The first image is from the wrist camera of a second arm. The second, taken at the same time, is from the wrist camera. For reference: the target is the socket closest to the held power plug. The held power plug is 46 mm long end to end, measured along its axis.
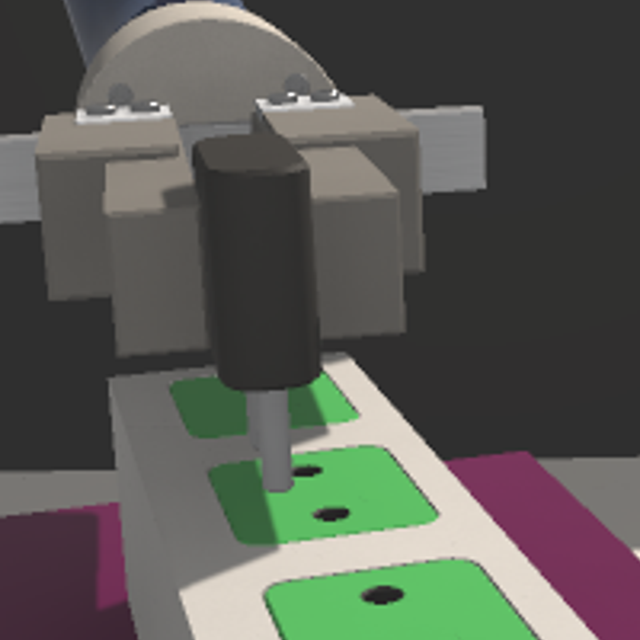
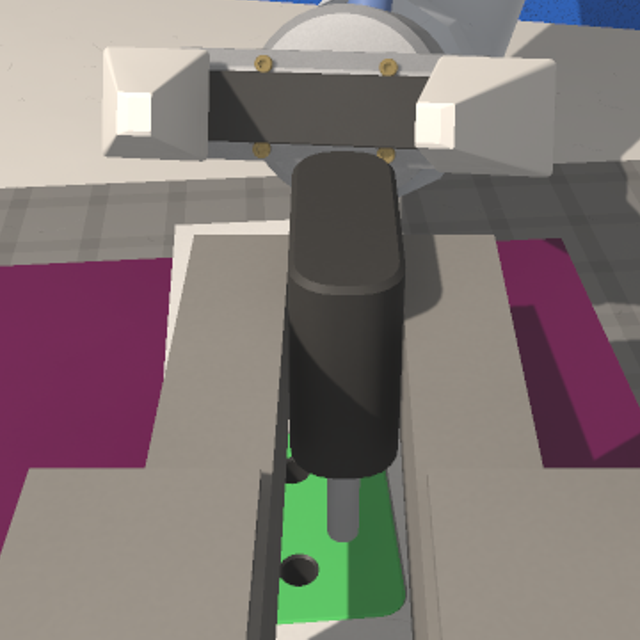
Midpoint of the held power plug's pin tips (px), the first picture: [271, 466]
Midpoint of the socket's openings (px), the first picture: [317, 491]
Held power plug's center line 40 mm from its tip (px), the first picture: [250, 196]
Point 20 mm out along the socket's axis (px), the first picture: [310, 362]
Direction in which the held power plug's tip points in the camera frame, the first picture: [0.05, 0.96, 0.28]
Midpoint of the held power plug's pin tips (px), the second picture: [341, 482]
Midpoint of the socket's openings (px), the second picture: [295, 517]
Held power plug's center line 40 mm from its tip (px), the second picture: [344, 253]
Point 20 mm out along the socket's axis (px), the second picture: [292, 412]
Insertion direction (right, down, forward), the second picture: [0.00, 0.89, 0.45]
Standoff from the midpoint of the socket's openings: 5 mm
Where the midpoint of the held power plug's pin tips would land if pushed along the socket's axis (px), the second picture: [341, 508]
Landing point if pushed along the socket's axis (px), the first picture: [273, 500]
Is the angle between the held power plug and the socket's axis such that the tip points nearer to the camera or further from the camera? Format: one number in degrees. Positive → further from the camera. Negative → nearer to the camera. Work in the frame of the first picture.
0
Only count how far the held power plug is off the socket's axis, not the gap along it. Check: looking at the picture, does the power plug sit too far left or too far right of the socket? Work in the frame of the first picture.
Too far left
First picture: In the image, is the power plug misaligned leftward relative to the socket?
Yes
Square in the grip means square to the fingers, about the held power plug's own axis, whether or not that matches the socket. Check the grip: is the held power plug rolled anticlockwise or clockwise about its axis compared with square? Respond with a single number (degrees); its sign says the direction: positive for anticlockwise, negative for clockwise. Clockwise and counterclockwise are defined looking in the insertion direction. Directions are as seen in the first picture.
1
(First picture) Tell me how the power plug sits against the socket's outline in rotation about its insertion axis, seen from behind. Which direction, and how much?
Clockwise, 4 degrees
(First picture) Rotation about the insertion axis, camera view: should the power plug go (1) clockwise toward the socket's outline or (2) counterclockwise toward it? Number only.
2
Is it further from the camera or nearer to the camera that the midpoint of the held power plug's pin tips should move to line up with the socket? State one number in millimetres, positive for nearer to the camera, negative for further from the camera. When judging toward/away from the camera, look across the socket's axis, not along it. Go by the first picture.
-2
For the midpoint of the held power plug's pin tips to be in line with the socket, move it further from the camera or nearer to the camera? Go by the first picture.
Further
